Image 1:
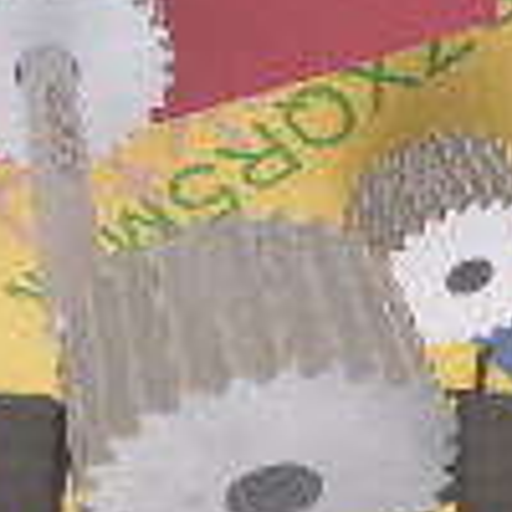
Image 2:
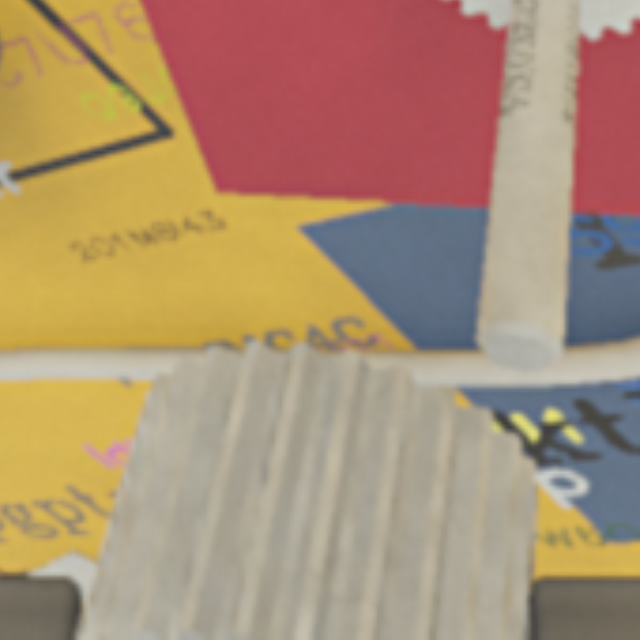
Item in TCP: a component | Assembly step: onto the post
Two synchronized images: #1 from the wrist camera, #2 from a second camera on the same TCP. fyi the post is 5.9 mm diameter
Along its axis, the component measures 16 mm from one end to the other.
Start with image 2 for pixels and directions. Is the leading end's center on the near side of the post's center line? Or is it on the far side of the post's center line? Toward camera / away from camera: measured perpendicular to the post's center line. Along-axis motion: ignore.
Far side
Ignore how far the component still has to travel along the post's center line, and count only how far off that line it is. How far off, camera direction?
4.8 mm too far from the camera.
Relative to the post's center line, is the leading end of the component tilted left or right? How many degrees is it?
0°
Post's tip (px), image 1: (80, 333)
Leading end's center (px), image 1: (230, 336)
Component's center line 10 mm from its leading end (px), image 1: (255, 428)
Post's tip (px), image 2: (519, 353)
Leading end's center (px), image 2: (337, 451)
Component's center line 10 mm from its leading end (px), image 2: (308, 613)
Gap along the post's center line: 6.8 mm
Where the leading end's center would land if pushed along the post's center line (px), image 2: (353, 356)
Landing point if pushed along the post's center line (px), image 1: (215, 279)
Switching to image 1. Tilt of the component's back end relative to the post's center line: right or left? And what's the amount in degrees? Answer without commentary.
0°
